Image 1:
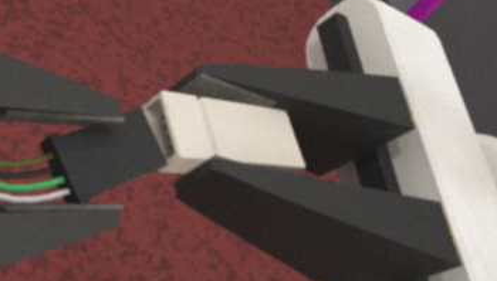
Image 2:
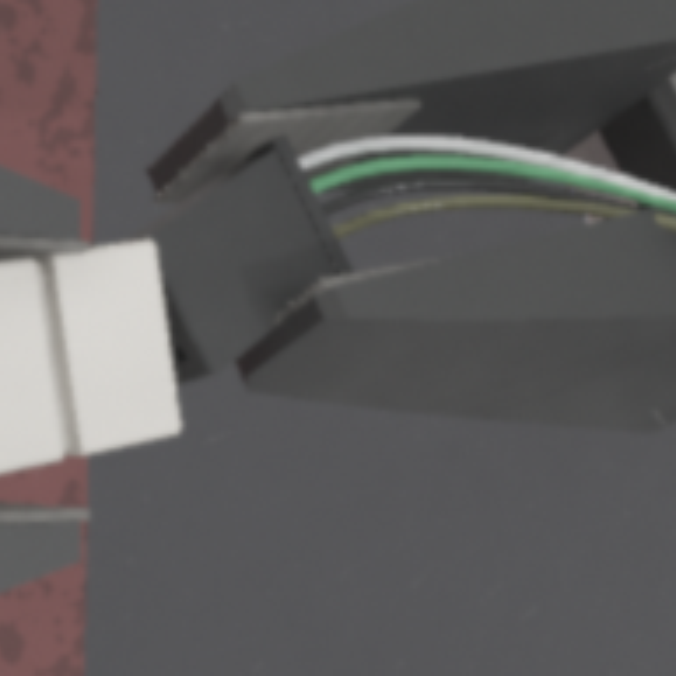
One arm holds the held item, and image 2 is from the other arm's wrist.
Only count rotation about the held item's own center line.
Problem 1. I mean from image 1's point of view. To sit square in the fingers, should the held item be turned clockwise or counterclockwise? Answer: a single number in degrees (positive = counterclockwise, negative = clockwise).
-16

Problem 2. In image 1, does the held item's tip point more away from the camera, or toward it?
Away

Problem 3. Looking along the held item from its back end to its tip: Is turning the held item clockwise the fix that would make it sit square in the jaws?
Yes
